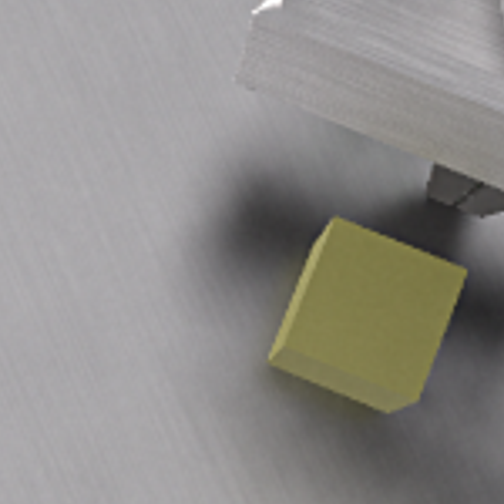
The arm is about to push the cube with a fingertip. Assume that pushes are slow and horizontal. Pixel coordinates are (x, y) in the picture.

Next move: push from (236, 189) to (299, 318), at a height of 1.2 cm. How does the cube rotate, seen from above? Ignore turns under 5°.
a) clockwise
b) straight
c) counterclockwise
c
